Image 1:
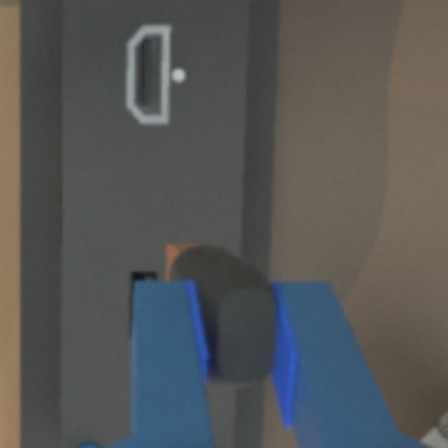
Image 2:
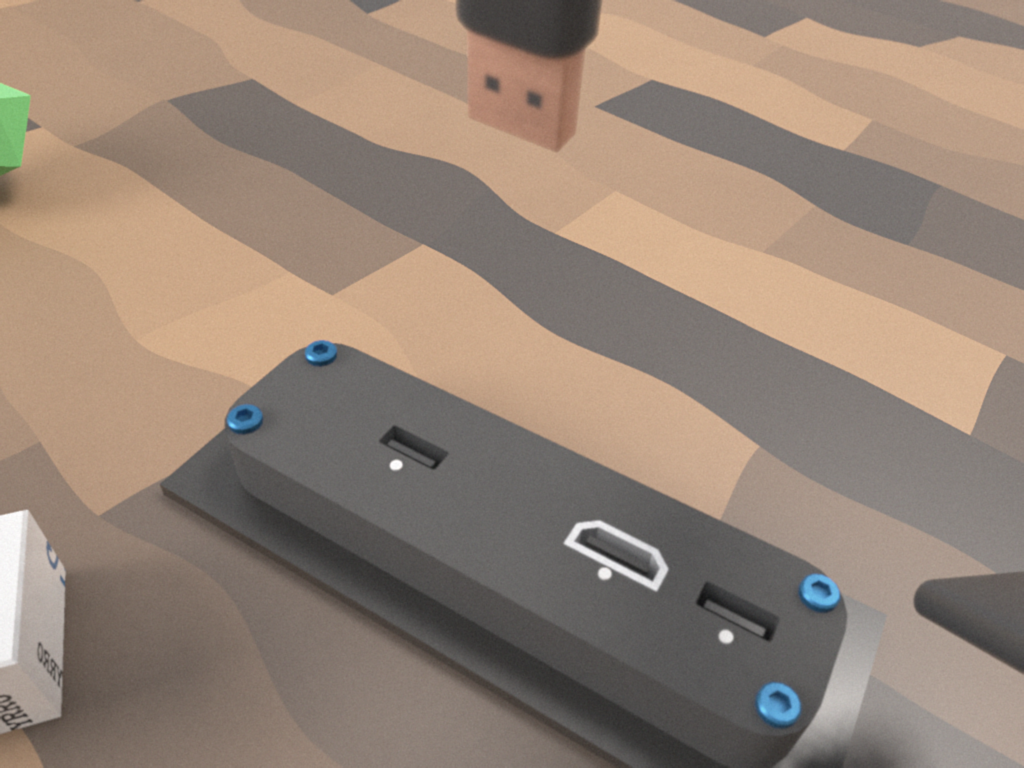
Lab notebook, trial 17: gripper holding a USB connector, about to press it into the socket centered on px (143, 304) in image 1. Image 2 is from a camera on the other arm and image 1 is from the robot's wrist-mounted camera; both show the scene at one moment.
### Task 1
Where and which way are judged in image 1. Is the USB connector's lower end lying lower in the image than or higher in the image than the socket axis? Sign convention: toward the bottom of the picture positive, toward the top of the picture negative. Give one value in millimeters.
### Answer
-19
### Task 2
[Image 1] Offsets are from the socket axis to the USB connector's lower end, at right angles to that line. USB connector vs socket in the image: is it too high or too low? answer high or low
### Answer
high
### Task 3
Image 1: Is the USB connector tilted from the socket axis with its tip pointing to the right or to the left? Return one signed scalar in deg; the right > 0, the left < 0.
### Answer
-7
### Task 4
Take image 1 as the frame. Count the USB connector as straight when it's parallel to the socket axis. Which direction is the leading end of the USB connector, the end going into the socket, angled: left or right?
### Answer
left
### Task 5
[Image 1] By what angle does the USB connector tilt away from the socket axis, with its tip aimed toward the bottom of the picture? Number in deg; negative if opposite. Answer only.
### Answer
3
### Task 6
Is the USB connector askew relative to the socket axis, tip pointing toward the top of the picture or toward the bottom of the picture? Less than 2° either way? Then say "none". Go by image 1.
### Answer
down
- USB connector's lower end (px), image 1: [182, 286]
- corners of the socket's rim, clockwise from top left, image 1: [130, 270], [158, 270], [156, 337], [129, 337]
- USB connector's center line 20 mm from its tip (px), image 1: [216, 312]
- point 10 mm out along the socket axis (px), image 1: [147, 317]
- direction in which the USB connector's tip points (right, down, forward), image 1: [-0.11, -0.20, 0.97]
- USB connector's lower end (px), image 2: [521, 126]
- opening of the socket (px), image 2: [413, 447]
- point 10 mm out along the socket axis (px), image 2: [411, 409]
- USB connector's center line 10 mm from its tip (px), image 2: [525, 45]
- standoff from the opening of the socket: 69 mm
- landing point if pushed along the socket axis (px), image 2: [500, 491]
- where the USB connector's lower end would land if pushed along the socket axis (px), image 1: [145, 203]
